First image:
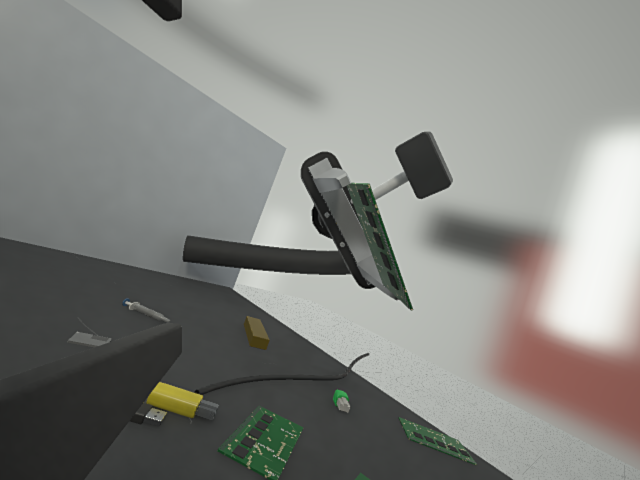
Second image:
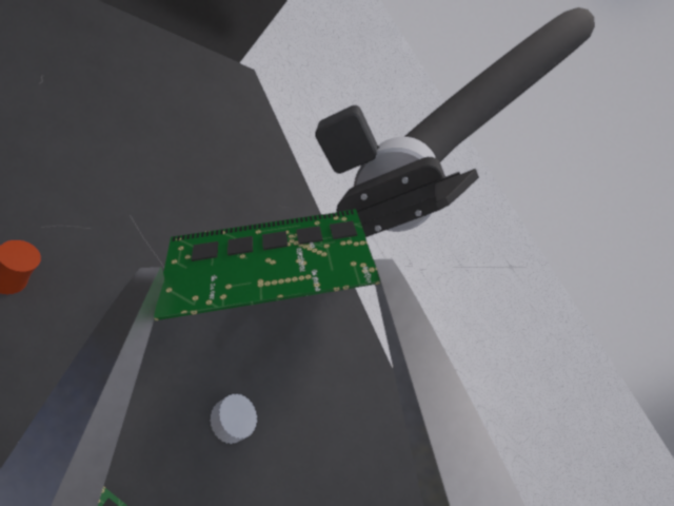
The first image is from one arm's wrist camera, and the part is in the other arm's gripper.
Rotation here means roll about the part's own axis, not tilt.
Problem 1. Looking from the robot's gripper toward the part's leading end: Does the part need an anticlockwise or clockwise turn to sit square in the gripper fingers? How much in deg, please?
5 degrees clockwise
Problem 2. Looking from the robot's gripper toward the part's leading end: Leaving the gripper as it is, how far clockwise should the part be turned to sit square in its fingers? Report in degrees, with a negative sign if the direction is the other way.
+5
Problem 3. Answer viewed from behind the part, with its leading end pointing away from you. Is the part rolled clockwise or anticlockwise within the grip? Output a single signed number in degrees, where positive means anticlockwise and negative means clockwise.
+5
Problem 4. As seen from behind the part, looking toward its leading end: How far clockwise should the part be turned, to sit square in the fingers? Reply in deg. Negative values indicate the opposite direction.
+5
